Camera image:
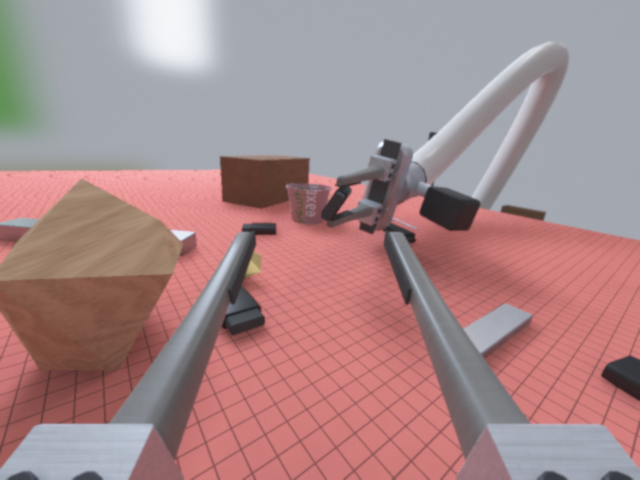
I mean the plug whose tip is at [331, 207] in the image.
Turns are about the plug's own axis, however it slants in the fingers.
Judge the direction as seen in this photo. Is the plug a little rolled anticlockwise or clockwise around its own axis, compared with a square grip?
clockwise
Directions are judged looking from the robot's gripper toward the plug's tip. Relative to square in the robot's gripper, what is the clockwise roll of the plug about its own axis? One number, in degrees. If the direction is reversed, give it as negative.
-21
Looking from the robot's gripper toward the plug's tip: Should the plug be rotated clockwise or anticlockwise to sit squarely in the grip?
clockwise
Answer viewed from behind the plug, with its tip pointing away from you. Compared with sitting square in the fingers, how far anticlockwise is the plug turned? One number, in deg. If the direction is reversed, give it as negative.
21
